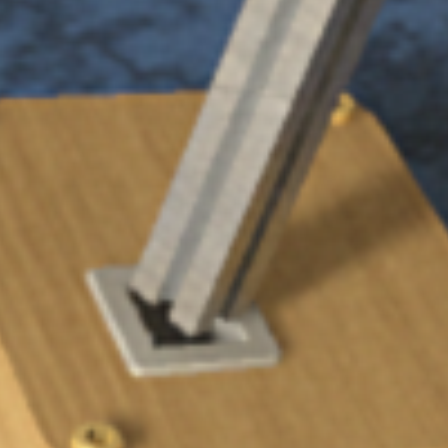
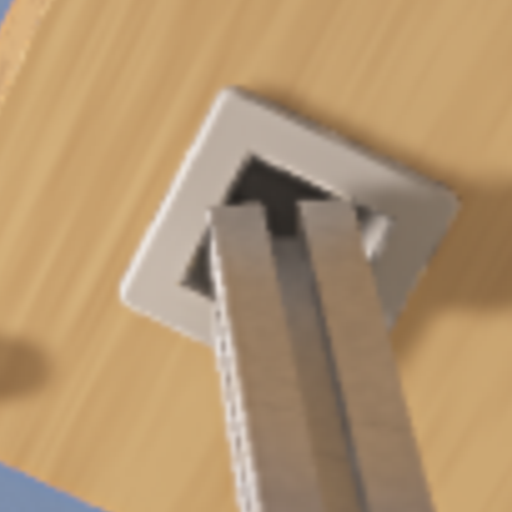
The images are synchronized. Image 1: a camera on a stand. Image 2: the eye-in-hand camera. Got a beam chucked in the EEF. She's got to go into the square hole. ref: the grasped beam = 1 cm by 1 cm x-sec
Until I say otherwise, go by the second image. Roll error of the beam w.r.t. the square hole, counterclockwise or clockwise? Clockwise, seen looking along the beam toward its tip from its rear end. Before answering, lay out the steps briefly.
Across its tip, its midline runs from (211, 270) to (352, 262)
Matched to the square hole, that would run from (218, 240) to (344, 291)
So it's rolled about 27° counterclockwise
Answer: Counterclockwise

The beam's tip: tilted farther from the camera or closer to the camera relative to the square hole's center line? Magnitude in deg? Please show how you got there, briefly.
Tip at (282, 266)
30 mm back along its center line: (326, 483)
If it were straight, that would be at (248, 458)
The difference has a component of 14.5 px farther from the camera
At about 14.54 px/mm, that's 14.5 / 14.54 = 1.0 mm
Its rear end leans asin(1.0 / 30) = 2° that way, so its tip points closer to the camera
Answer: Closer, 2°

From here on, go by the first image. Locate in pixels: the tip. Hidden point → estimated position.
(188, 300)

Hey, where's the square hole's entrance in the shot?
(185, 312)

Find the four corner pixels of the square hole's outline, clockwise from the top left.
(127, 285), (212, 279), (243, 338), (156, 345)

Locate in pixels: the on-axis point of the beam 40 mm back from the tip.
(310, 12)

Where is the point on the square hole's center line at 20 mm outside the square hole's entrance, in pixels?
(217, 175)

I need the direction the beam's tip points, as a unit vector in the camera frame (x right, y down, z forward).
[-0.37, 0.75, 0.55]

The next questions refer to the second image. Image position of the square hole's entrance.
(287, 252)

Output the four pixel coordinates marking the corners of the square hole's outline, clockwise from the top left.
(251, 156), (389, 222), (321, 346), (186, 281)

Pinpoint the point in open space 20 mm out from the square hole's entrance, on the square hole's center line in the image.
(266, 371)

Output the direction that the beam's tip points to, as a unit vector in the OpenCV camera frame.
[-0.07, -0.45, 0.89]

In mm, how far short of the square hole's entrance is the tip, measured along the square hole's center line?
2.0 mm

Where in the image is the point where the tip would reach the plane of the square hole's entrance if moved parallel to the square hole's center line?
(283, 255)

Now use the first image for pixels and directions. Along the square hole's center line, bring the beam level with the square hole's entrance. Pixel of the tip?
(185, 313)
